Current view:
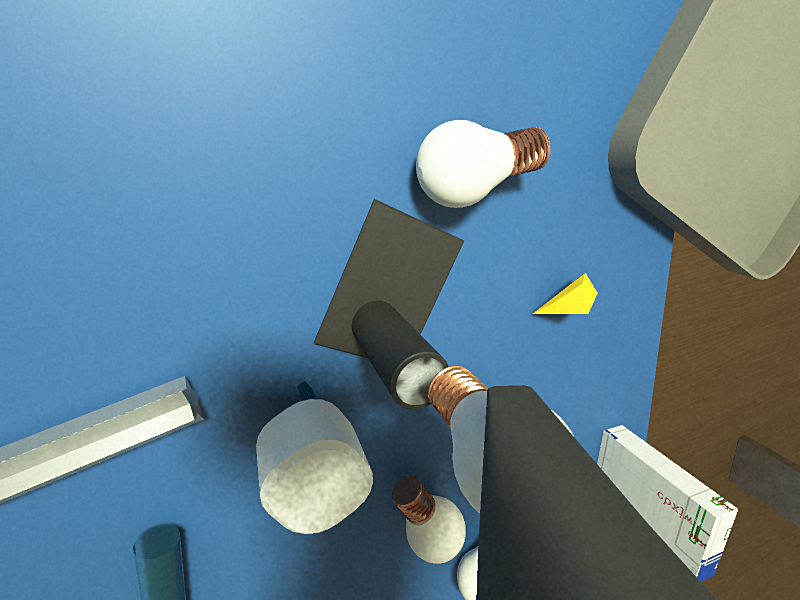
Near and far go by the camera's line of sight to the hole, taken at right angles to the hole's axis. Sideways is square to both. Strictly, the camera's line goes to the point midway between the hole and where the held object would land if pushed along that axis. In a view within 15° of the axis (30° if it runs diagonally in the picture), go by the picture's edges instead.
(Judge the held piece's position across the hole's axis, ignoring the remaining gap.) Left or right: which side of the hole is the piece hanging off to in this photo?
right
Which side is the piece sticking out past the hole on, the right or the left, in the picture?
right
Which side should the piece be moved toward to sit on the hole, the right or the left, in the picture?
left
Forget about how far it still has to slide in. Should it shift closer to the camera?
Yes
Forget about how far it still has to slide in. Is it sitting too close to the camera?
No
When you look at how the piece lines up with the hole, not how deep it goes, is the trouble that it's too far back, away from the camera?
Yes
